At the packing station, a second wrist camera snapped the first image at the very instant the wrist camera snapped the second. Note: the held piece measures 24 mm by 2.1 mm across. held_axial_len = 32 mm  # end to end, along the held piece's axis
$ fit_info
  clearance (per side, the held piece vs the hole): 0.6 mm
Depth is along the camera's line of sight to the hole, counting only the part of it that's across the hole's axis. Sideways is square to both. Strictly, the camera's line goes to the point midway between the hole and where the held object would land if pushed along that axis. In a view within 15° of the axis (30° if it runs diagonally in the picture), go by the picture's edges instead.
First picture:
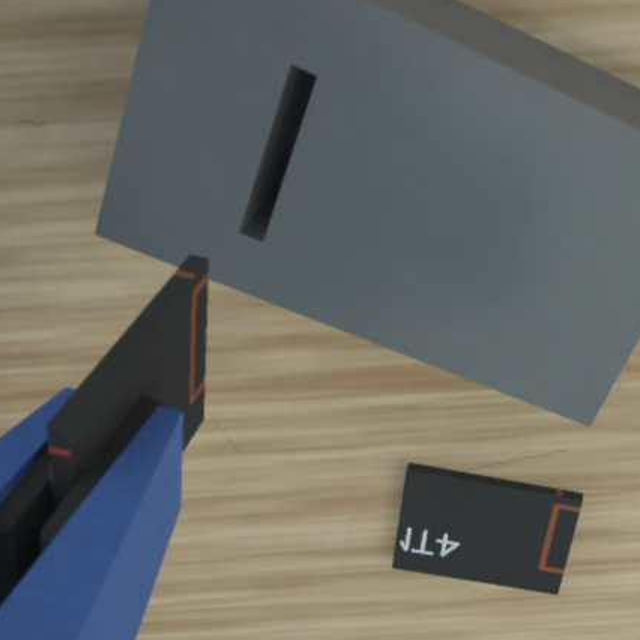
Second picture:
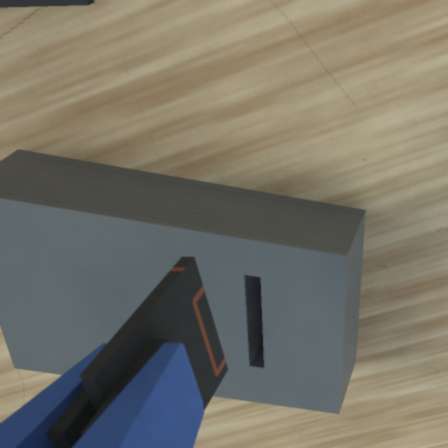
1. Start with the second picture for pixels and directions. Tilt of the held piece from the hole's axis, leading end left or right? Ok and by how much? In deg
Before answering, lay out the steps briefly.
Leading end at [206, 315]
10 mm back along its center line: [183, 349]
If it were straight, that would be at [183, 351]
The difference has a component of 1.6 px left
At about 6.54 px/mm, that's 1.6 / 6.54 = 0.2 mm
Its back end leans asin(0.2 / 10) = 1° that way, so its leading end points right
Answer: Right, 1°
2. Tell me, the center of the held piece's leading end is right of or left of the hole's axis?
Left
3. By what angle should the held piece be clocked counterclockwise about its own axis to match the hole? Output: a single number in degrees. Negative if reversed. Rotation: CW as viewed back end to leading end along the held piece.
-11
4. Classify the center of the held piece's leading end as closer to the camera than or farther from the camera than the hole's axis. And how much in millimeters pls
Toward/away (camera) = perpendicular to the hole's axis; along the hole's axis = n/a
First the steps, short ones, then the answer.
The second picture: leading end at [206, 315], hole at [254, 323]
The first picture: leading end at [198, 340], hole at [276, 157]
Let g be the gap along the axis, d the offset away from the second picture's camera, and s the offset to the right in the second picture
s ≈ -8.4 mm
In the second picture it looks 2.1 mm out along the axis: 0.68 g + 0.73 d + 0.03 s = 2.1
In the first picture it looks 22.9 mm out along the axis: 0.46 g - 0.89 d - 0.06 s = 22.9
Solving: g = 19.6 mm, d = -15.0 mm
Answer: Closer, 15.0 mm
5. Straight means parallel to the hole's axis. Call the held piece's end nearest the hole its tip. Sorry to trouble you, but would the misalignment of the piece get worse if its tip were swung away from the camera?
Yes
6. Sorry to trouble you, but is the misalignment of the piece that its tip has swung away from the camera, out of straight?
Yes
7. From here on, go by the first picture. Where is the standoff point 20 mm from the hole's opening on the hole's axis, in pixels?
[221, 218]
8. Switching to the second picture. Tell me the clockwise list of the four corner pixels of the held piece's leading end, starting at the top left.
[182, 255], [195, 255], [228, 368], [217, 368]
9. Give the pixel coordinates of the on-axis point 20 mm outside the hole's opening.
[220, 387]
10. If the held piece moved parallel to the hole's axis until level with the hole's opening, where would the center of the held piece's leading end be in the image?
[244, 256]
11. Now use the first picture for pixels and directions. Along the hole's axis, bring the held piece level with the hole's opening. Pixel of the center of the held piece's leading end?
[252, 269]
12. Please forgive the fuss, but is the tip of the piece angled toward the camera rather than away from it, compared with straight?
Yes
